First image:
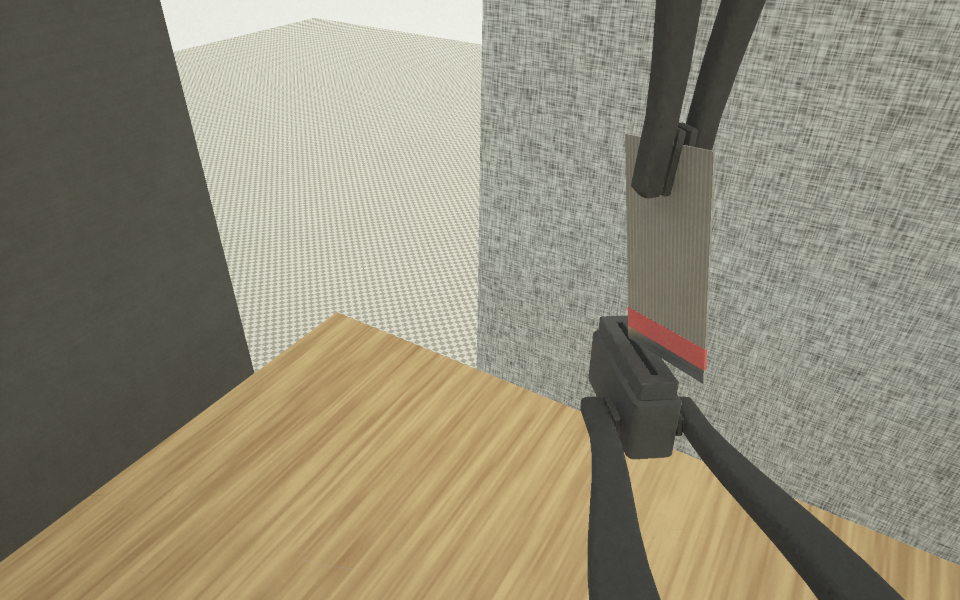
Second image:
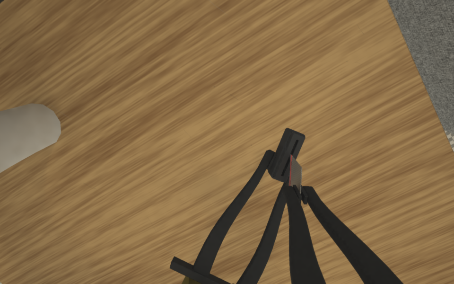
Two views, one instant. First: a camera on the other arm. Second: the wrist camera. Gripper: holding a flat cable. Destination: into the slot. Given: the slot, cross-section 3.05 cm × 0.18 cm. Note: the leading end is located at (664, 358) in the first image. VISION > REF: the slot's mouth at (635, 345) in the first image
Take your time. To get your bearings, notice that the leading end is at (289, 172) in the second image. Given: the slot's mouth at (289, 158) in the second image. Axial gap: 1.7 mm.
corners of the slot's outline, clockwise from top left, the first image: (616, 321), (622, 321), (658, 374), (651, 374)
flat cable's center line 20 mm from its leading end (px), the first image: (664, 292)
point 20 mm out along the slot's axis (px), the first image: (645, 281)
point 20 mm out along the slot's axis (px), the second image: (296, 163)
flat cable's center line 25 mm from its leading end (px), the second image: (293, 179)
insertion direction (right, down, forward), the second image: [-0.03, -0.15, 0.99]
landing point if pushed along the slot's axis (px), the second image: (289, 172)
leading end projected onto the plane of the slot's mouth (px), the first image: (663, 364)
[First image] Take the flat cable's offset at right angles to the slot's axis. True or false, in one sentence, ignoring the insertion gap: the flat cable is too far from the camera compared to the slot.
False, it is not too far from the camera.
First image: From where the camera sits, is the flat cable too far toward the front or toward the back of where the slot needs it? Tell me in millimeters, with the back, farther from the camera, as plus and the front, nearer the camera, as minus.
-7.9 mm
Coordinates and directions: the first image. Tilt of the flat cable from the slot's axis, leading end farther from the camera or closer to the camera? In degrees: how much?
3 deg farther
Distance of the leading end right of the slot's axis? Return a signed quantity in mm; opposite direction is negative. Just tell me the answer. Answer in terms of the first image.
7.9
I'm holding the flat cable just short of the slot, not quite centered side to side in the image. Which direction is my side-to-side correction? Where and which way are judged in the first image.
Leftward.
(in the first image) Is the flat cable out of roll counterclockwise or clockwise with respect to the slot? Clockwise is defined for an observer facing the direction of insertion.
counterclockwise
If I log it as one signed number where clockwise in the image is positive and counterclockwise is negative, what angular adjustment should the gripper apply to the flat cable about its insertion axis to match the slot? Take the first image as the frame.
20°
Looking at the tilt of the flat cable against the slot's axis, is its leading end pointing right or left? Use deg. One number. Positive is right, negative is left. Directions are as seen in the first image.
7
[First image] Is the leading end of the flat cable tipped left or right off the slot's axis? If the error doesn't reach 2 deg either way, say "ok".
right
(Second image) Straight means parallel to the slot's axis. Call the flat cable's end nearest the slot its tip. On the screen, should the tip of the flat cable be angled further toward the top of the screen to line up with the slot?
Yes
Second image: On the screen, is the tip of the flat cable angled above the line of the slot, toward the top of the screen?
No
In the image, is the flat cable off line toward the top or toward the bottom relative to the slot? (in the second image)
Toward the bottom
